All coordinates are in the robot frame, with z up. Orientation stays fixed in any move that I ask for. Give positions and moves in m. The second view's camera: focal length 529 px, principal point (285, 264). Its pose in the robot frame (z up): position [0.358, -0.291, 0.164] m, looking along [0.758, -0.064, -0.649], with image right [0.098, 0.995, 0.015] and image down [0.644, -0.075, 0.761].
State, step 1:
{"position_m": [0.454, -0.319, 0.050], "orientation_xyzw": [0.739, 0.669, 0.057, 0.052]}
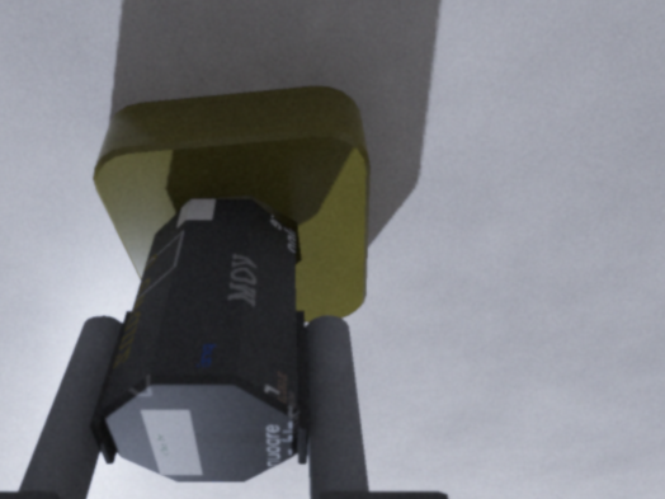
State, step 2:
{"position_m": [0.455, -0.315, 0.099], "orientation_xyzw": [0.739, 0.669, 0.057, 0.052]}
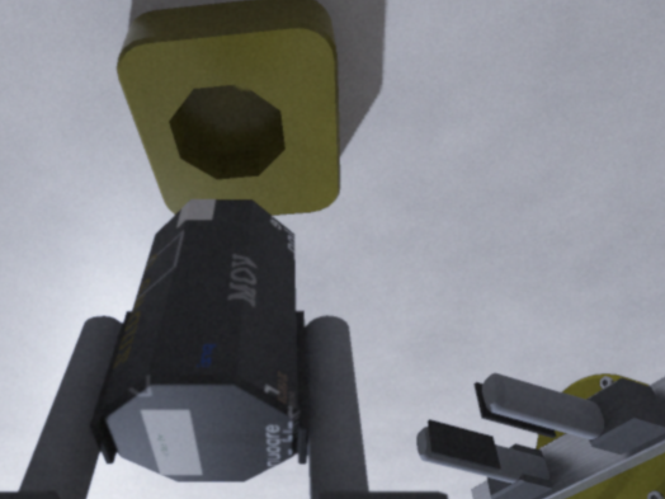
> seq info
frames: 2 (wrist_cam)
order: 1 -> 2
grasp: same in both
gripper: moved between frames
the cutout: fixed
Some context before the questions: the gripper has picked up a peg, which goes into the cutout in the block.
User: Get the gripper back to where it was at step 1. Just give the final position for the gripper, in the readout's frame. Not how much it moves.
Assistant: [0.454, -0.319, 0.050]
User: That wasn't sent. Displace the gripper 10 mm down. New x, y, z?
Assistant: [0.455, -0.315, 0.089]
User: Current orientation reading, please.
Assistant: [0.739, 0.669, 0.057, 0.052]
